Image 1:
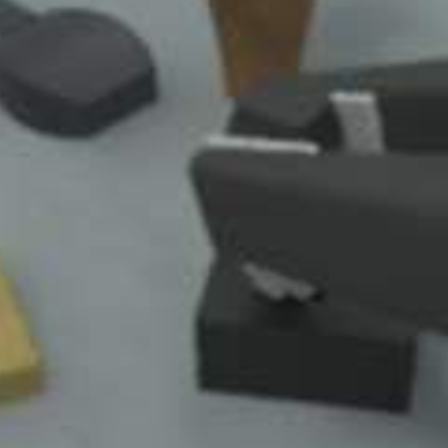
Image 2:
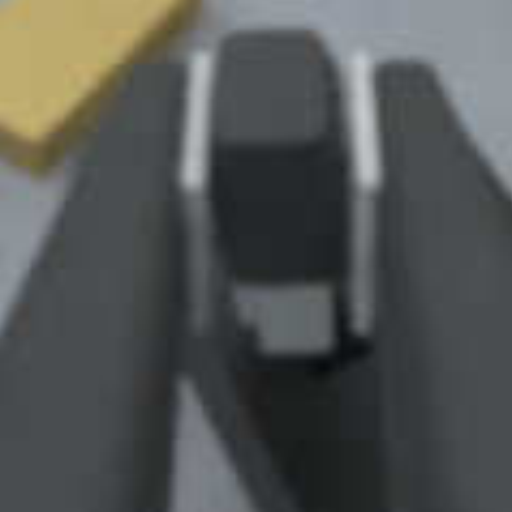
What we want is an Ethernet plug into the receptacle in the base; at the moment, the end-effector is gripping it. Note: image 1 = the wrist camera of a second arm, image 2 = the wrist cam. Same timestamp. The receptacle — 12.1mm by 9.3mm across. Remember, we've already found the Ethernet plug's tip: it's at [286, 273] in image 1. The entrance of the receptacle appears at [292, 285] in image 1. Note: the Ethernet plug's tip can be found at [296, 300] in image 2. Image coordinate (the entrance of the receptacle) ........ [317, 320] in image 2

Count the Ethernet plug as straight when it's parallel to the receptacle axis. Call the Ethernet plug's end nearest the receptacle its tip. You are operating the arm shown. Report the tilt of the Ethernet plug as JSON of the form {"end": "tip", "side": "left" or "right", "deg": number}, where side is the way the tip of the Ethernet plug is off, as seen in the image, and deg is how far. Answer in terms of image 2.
{"end": "tip", "side": "right", "deg": 5}
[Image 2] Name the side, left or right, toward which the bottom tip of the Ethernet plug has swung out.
right
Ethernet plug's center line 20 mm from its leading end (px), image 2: [282, 186]
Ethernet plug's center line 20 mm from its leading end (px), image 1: [285, 179]
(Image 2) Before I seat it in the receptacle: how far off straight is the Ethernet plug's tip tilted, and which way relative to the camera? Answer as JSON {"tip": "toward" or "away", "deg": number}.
{"tip": "away", "deg": 3}
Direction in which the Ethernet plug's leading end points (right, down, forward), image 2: [0.06, 0.70, 0.71]
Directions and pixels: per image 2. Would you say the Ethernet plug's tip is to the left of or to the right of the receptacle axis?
Left
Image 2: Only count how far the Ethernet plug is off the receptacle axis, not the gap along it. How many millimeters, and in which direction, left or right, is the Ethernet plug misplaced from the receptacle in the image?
2.2 mm, left
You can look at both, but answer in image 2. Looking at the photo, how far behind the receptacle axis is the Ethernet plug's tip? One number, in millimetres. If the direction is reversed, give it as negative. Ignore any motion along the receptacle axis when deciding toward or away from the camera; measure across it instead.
-0.5
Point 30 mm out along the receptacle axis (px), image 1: [294, 130]
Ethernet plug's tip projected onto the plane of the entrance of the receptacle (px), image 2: [295, 322]
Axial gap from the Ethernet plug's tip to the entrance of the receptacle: 4.0 mm
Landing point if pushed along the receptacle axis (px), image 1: [285, 293]
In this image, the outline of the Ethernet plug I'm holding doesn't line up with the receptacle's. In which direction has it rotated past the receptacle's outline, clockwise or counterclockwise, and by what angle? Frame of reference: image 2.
Clockwise, 26°.
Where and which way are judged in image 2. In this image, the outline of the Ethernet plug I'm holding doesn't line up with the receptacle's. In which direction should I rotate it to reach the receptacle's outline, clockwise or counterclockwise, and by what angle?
Counterclockwise, 26°.
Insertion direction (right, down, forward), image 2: [-0.03, 0.73, 0.68]
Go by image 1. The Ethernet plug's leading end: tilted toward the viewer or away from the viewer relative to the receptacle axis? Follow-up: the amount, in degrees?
6° away
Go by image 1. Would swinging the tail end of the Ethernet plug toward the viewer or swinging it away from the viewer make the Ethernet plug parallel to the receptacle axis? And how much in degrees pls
6° away
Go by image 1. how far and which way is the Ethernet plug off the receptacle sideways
1.0 mm left
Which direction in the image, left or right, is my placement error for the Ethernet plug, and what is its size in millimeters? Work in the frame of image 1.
Left, 1.0 mm
